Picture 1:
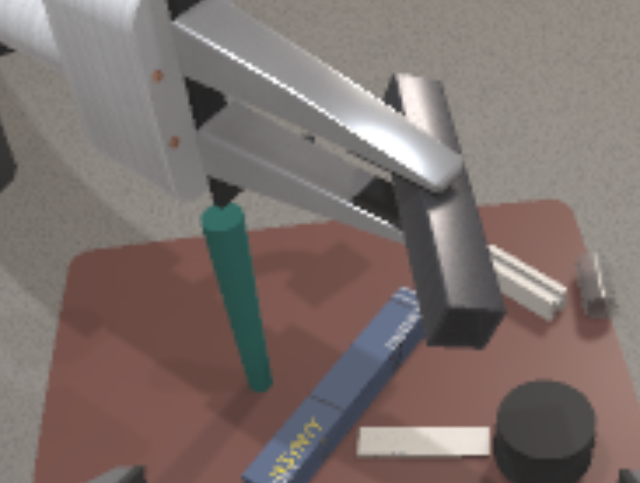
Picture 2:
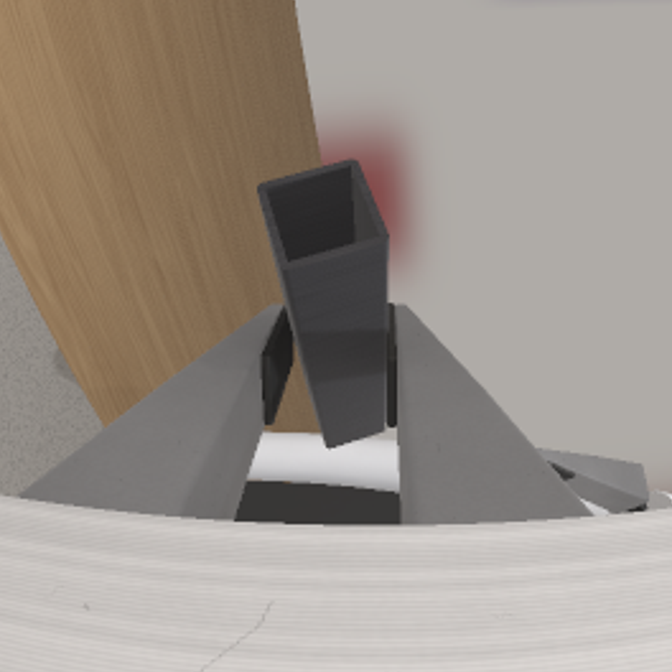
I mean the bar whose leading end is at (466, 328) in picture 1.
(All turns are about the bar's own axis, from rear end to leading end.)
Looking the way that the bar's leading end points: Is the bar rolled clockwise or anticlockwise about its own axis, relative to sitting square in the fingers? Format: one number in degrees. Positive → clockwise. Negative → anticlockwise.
-19.0
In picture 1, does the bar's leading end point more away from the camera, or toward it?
Toward
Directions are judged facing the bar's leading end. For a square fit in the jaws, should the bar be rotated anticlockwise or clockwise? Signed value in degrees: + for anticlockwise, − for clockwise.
+19.0
